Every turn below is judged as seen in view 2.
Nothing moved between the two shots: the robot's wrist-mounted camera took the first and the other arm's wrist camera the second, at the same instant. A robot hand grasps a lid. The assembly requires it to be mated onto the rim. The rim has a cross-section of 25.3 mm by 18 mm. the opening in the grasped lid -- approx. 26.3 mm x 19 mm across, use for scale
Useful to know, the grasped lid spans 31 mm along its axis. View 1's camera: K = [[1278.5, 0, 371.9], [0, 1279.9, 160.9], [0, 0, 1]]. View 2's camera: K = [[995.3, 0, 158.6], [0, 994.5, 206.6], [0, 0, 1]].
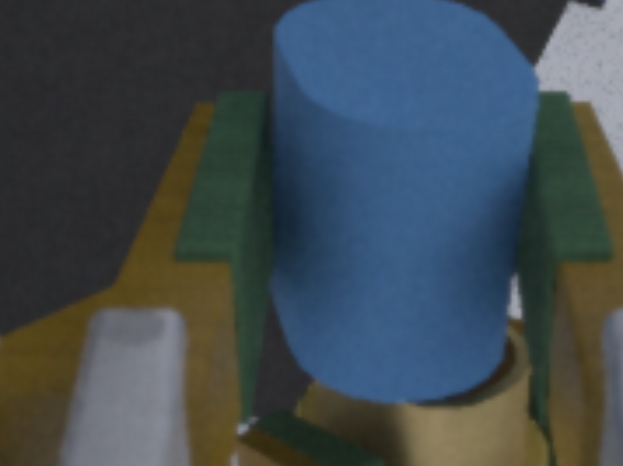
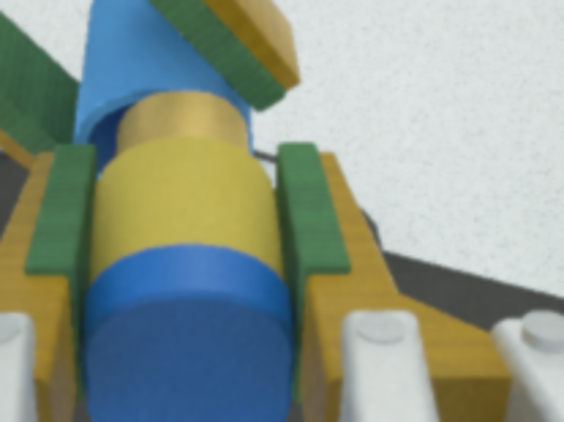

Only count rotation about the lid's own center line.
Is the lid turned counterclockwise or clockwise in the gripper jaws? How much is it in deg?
clockwise, 16.0 degrees
